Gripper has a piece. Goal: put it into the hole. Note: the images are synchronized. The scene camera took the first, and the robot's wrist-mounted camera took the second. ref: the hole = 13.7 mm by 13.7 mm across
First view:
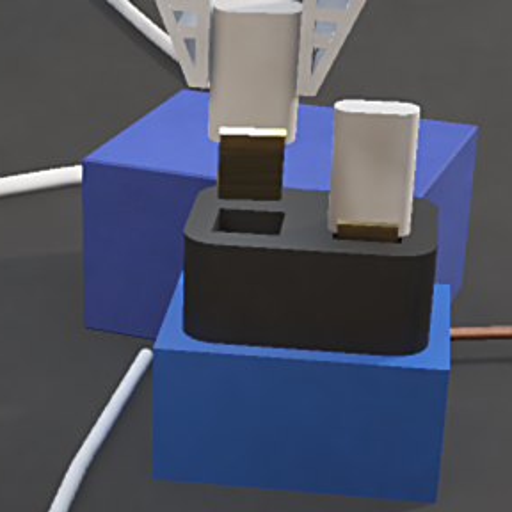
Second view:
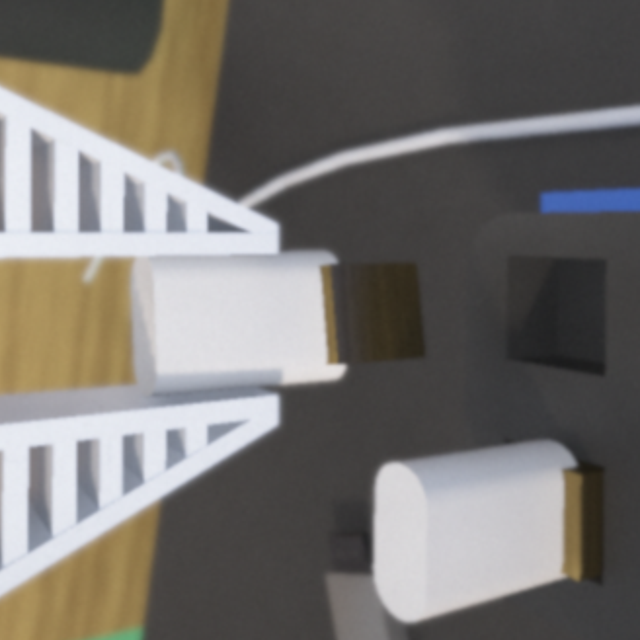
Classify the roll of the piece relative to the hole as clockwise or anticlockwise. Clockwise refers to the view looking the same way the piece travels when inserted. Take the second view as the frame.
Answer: anticlockwise
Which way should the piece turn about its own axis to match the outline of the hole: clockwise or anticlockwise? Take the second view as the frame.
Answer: clockwise
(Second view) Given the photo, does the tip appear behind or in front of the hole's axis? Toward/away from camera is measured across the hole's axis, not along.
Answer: behind
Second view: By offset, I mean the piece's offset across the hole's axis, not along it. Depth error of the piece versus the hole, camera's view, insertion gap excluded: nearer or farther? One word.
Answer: farther
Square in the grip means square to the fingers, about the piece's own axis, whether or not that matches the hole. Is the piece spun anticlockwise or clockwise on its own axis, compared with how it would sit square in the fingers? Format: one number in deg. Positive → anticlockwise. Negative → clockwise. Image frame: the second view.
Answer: 8
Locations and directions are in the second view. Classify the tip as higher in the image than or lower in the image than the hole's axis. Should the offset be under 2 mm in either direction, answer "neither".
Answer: neither
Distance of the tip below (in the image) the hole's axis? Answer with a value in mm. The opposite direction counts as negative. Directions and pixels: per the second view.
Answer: -1
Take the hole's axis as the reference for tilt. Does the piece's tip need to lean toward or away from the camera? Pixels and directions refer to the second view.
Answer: It needs to lean away from the camera.
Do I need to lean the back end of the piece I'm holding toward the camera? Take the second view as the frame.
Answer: Yes.
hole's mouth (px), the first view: [249, 221]
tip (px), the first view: [248, 187]
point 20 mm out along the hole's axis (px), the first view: [252, 126]
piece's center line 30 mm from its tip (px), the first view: [257, 35]
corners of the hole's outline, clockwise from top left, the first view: [219, 208], [285, 212], [279, 235], [211, 231]
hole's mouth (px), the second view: [553, 312]
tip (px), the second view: [392, 311]
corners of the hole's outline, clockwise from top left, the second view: [507, 255], [606, 259], [605, 376], [505, 359]
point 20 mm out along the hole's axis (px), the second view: [437, 315]
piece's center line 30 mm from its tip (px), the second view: [188, 321]
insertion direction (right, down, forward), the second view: [0.88, 0.04, 0.48]
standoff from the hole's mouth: 13 mm
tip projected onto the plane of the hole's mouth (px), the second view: [458, 309]
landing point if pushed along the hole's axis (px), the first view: [246, 248]
